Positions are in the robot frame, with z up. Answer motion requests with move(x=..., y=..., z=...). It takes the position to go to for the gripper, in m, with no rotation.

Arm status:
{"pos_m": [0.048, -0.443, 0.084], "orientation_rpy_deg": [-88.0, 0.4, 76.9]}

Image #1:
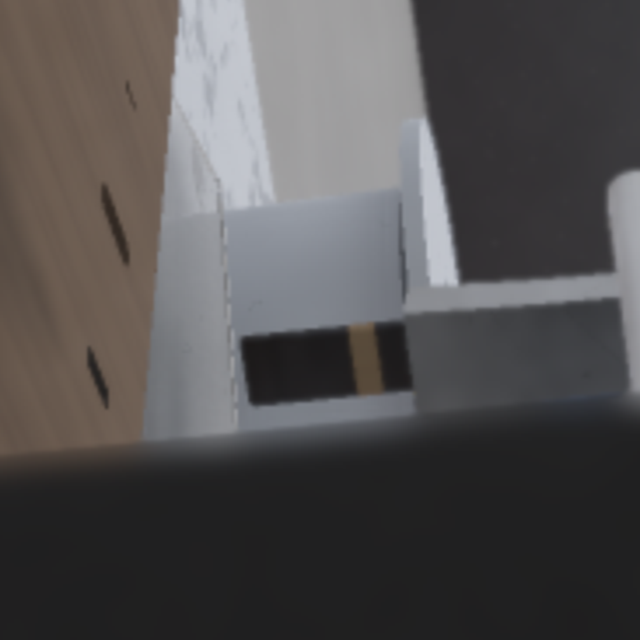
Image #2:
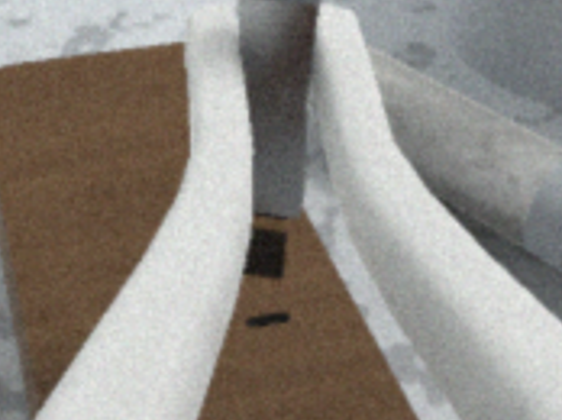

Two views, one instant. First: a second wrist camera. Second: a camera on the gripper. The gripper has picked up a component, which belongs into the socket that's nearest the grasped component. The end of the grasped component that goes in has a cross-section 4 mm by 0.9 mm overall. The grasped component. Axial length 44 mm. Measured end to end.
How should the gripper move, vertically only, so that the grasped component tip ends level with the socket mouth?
move(x=0.048, y=-0.443, z=0.075)

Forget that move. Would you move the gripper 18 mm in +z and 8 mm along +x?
move(x=0.056, y=-0.443, z=0.102)
